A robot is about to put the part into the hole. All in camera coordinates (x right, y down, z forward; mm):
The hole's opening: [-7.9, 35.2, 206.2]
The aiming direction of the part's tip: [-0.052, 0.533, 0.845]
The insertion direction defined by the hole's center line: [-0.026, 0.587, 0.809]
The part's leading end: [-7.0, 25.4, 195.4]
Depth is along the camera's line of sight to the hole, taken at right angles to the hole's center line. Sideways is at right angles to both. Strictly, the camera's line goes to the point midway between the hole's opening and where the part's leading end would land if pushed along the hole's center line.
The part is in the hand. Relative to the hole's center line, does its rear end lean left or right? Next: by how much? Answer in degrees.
1° right
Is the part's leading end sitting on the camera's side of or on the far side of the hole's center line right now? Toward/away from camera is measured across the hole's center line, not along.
far side
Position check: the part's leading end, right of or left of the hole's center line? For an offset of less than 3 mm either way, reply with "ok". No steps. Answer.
ok
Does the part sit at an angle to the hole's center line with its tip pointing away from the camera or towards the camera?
away
